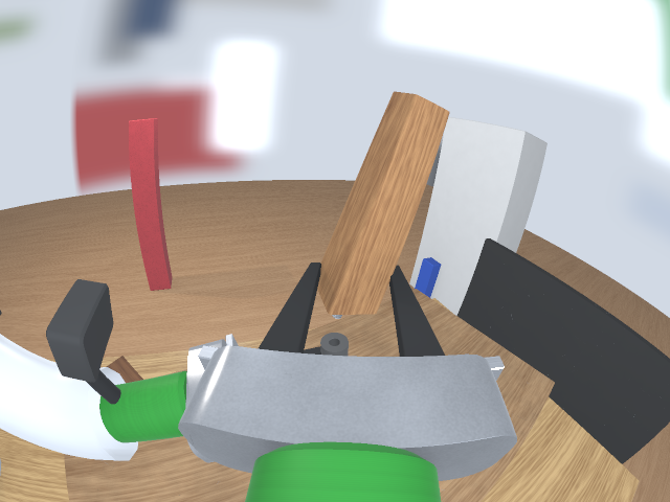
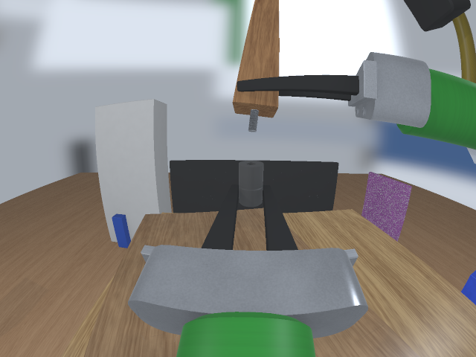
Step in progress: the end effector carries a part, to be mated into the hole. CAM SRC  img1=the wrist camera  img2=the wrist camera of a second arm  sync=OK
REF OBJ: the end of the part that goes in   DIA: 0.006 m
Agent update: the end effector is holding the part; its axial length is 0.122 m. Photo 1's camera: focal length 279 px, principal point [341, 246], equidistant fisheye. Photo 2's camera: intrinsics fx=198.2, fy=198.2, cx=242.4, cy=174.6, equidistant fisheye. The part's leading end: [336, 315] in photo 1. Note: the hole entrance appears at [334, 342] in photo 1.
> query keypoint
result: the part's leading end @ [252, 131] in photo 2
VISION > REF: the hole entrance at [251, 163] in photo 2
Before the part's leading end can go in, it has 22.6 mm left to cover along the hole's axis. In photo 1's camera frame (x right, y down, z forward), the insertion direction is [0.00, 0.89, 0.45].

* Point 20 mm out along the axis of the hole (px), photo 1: [334, 318]
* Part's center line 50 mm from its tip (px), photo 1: [366, 242]
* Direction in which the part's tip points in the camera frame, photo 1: [-0.31, 0.85, 0.43]
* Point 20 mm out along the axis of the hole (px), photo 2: [251, 135]
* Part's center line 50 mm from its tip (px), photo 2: [259, 67]
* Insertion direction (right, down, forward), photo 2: [0.00, 0.94, 0.33]
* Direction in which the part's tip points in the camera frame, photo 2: [-0.12, 0.99, 0.05]
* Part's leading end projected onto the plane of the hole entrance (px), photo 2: [252, 163]
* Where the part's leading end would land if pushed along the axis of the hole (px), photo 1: [336, 342]
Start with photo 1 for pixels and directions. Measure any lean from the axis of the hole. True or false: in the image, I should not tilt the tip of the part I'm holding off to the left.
True
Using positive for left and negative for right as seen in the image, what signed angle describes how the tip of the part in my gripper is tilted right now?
18°
